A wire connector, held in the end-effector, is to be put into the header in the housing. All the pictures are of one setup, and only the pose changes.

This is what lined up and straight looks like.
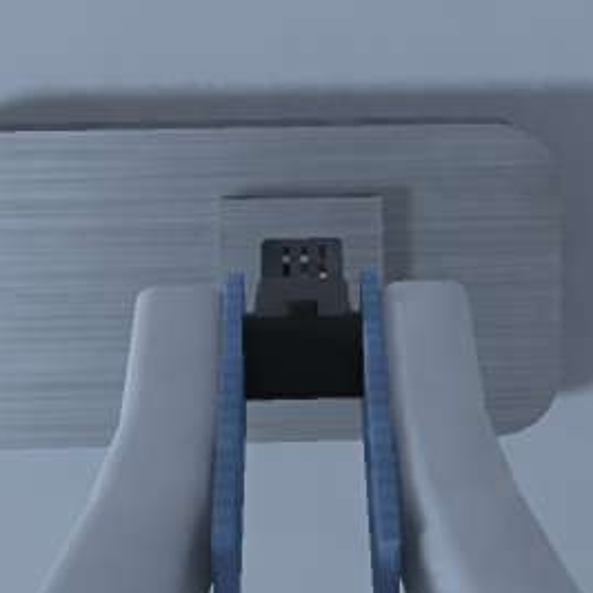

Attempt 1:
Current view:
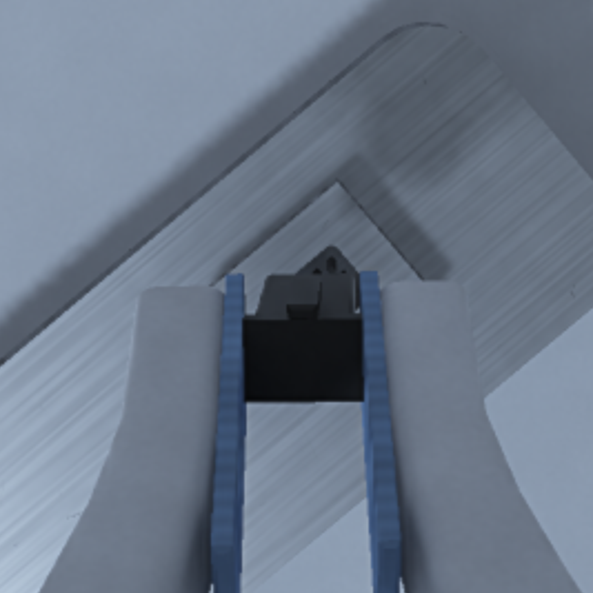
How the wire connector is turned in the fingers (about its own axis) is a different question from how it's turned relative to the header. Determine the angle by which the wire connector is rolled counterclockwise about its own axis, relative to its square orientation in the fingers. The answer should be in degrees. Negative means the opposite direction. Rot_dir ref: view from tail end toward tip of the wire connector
0
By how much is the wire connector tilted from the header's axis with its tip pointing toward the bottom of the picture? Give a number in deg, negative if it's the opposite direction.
-1
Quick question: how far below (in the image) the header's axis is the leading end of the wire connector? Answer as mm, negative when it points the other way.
-1.2
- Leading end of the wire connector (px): [310, 307]
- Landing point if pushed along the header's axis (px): [311, 284]

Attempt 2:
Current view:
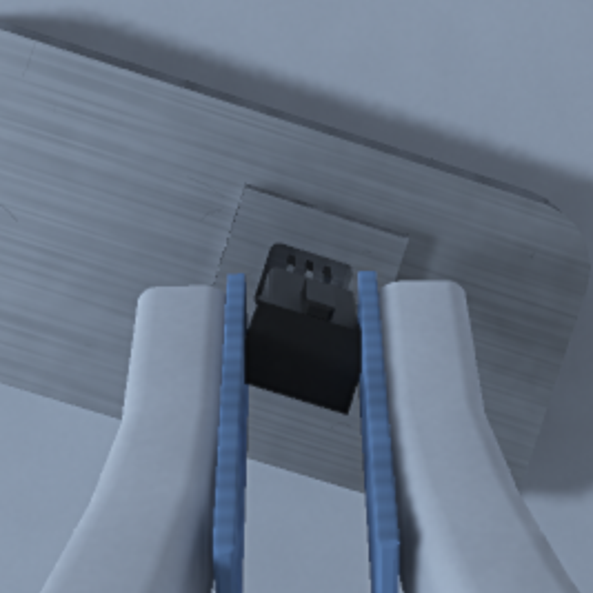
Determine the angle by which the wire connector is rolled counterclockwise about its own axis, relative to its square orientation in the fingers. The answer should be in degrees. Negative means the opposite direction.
-19
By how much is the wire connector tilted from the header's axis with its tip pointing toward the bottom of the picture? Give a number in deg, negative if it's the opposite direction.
0
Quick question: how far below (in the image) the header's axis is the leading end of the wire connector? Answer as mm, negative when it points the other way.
0.0
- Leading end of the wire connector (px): [303, 311]
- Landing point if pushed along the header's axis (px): [302, 285]

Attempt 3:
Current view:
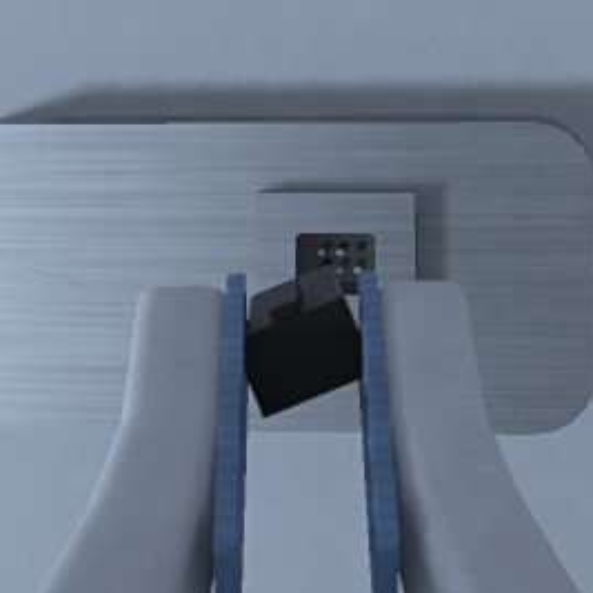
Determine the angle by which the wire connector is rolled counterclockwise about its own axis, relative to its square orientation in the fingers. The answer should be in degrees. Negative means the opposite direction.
21
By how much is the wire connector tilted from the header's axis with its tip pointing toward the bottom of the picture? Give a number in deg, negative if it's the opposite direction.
0
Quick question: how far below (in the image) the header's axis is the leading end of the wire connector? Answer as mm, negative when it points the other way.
0.0
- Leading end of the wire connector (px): [302, 311]
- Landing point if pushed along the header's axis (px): [335, 263]

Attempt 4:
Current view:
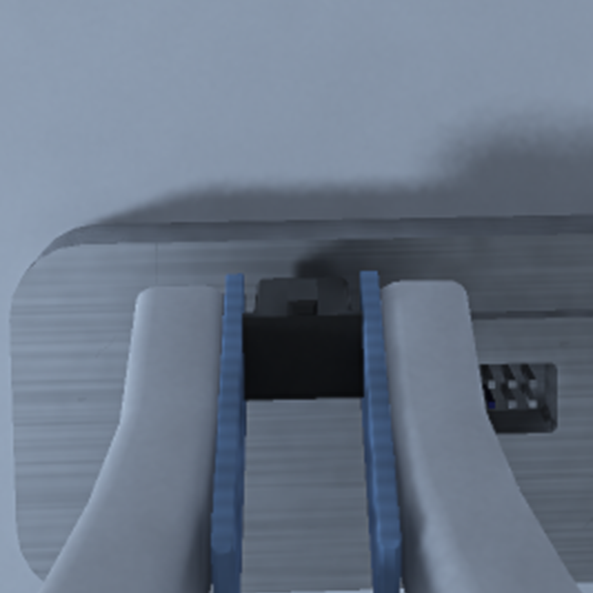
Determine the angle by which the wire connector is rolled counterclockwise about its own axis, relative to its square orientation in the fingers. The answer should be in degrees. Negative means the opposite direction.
0
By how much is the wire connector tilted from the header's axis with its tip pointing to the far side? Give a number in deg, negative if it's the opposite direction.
2
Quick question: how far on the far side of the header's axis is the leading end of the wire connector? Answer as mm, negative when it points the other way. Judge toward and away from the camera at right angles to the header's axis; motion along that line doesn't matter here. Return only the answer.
-13.7
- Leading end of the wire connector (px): [302, 311]
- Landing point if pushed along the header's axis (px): [302, 310]

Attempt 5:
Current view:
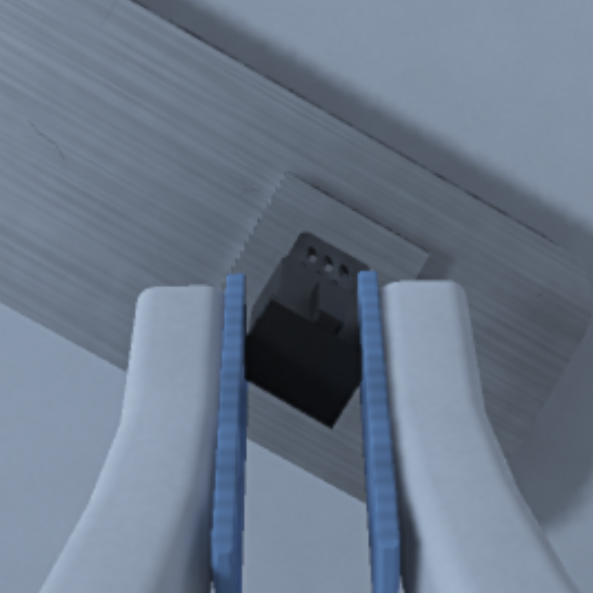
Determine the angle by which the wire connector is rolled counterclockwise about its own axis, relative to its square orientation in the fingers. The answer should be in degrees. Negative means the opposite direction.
-32
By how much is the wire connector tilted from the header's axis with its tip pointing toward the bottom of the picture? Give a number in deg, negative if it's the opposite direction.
-5
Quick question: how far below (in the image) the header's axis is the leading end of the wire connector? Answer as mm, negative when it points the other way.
-0.6
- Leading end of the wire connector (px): [305, 304]
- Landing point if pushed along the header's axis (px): [301, 271]

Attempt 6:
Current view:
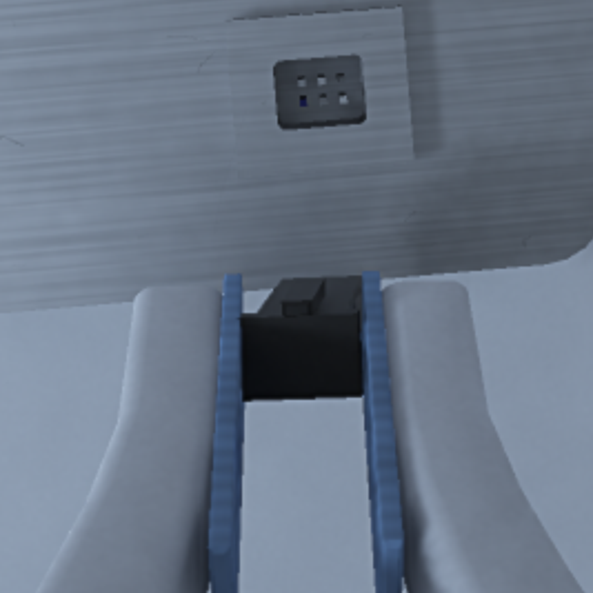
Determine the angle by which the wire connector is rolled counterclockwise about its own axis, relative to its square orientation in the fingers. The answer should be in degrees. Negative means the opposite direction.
2
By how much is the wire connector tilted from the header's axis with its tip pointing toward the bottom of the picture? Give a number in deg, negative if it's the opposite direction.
0
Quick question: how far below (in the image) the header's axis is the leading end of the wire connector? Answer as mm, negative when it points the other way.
20.0
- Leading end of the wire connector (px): [324, 310]
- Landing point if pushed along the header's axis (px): [323, 293]

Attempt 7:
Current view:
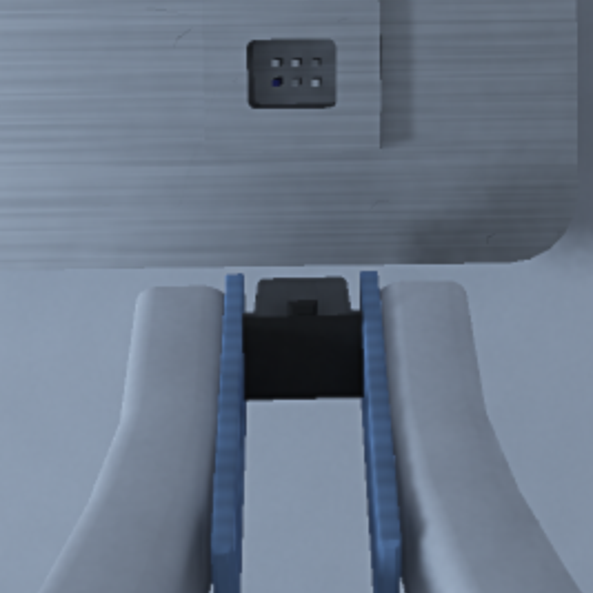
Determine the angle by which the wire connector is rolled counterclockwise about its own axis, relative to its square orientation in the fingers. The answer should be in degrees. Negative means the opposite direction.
0
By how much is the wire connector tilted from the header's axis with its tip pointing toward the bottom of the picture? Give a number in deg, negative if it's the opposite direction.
0
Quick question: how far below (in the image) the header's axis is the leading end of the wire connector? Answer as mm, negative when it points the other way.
21.9
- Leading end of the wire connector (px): [302, 311]
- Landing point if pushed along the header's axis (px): [307, 293]
